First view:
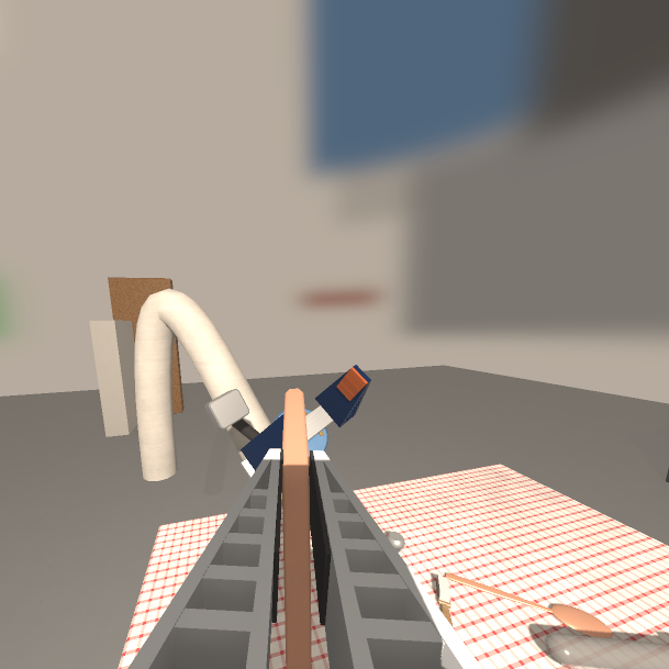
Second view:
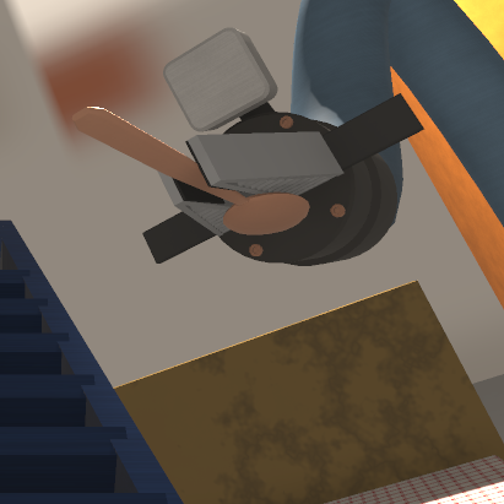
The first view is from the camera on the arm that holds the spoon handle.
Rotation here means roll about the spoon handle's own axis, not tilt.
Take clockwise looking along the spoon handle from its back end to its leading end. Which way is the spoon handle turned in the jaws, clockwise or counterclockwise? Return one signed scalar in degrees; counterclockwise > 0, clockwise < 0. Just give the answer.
+4
